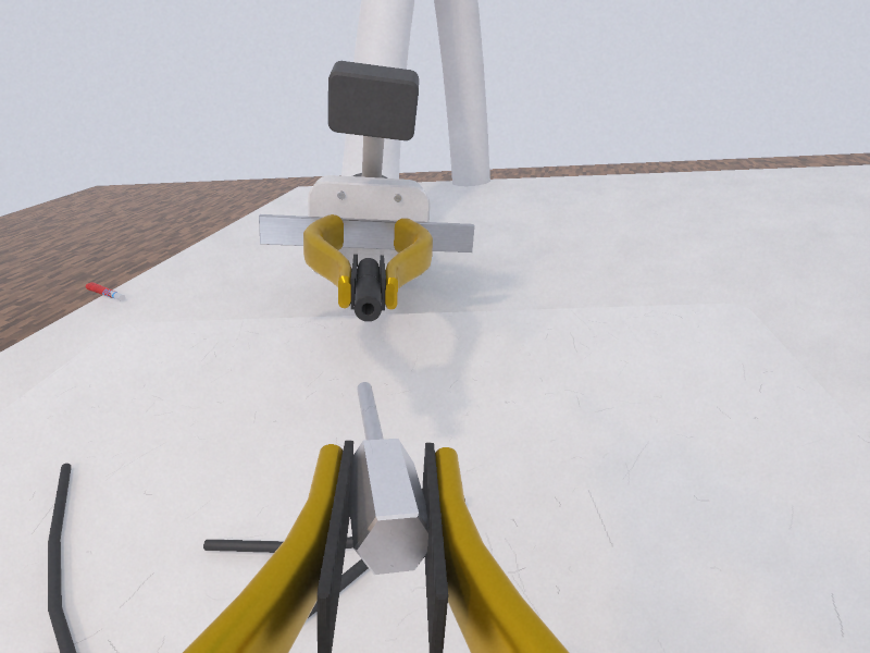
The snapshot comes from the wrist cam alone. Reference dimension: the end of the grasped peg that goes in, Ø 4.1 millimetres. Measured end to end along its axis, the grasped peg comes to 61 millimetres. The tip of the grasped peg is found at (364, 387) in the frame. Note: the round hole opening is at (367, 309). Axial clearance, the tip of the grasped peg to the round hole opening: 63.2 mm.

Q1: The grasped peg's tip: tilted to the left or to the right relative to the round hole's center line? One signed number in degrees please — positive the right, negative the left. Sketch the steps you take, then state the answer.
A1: Tip at (364, 387)
50 mm back along its center line: (388, 507)
If it were straight, that would be at (361, 507)
The difference has a component of 27.1 px to the right
At about 5.25 px/mm, that's 27.1 / 5.25 = 5.2 mm
Its tail end leans asin(5.2 / 50) = 6° that way, so its tip points to the left
Answer: -6
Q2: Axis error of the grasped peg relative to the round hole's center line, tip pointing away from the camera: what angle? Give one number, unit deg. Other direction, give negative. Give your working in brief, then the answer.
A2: Tip at (364, 387)
50 mm back along its center line: (388, 507)
If it were straight, that would be at (361, 507)
The difference has a component of 1.4 px further from the camera
At about 4.3 px/mm, that's 1.4 / 4.3 = 0.3 mm
Its tail end leans asin(0.3 / 50) = 0° that way
Answer: 0
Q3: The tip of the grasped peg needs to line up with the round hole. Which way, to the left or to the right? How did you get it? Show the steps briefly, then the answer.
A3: Tip at (364, 387), round hole at (367, 309)
Gap along the axis ≈ 63.2 mm
Pushed straight in, it lands at (365, 311)
Its miss has a component of 2.0 px to the left
Scale that way ≈ 2.66 px/mm
Offset = 2.0 / 2.66 = 0.8 mm
Answer: right
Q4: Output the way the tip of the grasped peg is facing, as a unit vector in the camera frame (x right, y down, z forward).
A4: [-0.21, -0.36, 0.91]
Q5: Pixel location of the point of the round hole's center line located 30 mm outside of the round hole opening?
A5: (367, 338)
